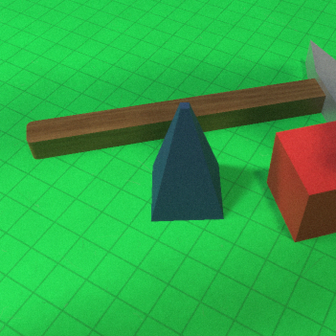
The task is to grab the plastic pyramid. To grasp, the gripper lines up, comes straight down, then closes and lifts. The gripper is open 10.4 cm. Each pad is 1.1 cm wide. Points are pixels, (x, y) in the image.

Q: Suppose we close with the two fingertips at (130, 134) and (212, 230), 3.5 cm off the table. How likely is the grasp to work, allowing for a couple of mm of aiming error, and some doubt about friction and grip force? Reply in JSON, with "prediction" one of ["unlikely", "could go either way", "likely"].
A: {"prediction": "unlikely"}
